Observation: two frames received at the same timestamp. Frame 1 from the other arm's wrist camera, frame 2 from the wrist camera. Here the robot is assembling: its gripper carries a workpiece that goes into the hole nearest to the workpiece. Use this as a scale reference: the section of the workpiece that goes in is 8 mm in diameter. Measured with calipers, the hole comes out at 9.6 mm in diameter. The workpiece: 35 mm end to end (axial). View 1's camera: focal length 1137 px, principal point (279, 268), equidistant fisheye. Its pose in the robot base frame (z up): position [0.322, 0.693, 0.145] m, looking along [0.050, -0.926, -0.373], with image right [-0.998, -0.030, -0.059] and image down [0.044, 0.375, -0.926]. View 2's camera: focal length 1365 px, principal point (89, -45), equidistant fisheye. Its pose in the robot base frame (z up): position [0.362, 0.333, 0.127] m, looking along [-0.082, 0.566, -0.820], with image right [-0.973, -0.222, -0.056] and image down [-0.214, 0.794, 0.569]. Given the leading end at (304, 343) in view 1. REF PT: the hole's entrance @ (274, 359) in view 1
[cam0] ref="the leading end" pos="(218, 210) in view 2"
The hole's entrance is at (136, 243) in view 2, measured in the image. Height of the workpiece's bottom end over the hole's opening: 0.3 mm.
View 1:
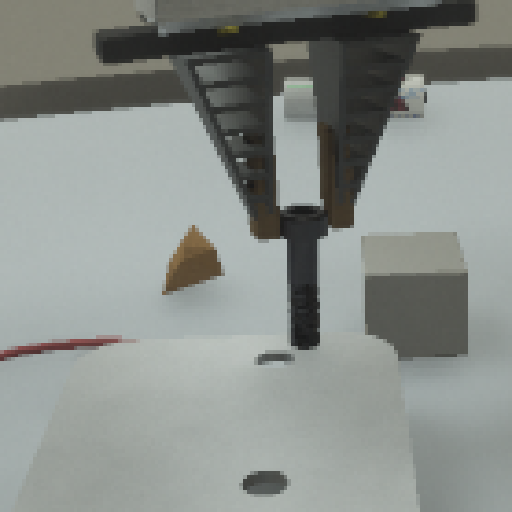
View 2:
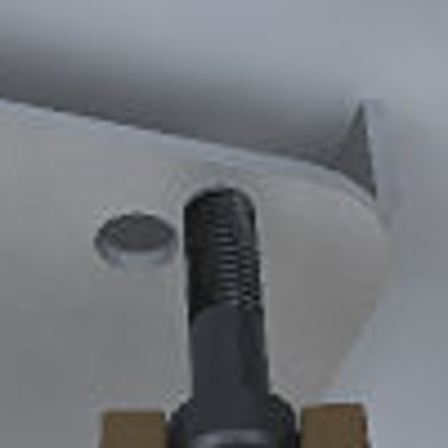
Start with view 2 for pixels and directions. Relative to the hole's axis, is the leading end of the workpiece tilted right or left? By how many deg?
Left, 2°
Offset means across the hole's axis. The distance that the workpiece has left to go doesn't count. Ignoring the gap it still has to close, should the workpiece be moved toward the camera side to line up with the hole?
No
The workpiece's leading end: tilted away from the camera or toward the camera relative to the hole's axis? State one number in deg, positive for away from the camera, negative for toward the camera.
0
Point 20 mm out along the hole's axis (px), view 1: (269, 284)
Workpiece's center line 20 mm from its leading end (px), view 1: (303, 269)
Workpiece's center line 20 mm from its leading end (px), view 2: (228, 351)
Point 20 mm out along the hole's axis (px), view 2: (130, 383)
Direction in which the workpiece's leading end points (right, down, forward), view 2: [0.02, -0.56, 0.82]
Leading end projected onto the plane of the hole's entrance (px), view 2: (218, 208)
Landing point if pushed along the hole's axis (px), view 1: (304, 344)
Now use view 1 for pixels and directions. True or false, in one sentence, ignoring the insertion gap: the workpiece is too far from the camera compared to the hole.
True, it is too far from the camera.
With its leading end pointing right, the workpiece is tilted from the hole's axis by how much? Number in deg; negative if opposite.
-2
